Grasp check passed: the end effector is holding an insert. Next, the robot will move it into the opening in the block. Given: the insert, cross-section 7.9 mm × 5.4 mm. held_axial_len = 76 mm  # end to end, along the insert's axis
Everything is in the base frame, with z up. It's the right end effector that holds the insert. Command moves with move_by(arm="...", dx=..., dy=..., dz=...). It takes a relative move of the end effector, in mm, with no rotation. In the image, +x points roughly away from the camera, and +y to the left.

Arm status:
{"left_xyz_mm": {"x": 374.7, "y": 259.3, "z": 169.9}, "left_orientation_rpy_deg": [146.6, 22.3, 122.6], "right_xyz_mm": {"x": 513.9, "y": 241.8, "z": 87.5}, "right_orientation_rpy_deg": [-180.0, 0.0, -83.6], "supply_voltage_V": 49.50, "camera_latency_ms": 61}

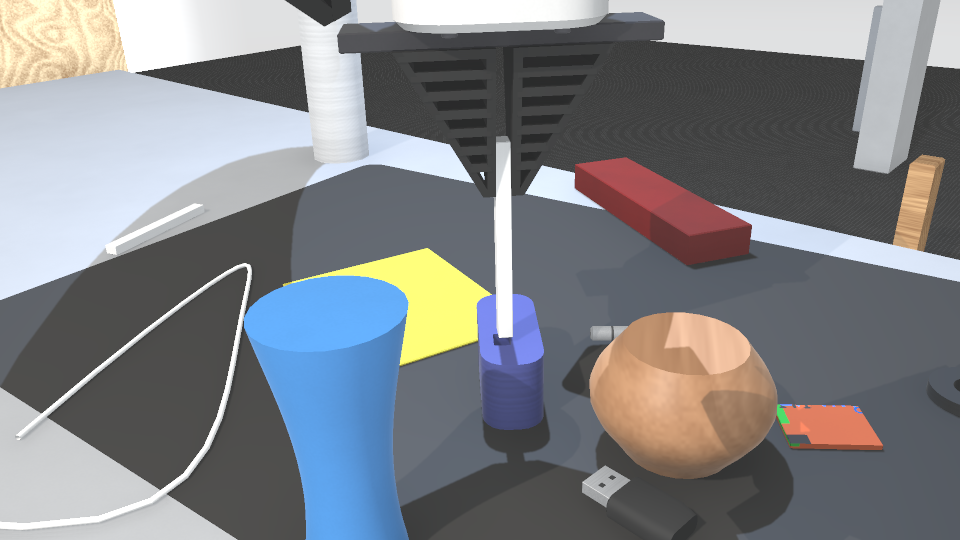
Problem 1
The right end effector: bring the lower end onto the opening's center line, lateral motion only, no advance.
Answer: move_by(arm="right", dx=-0.6, dy=1.2, dz=0.0)
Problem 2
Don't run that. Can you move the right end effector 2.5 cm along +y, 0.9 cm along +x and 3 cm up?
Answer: move_by(arm="right", dx=9.0, dy=25.0, dz=30.0)
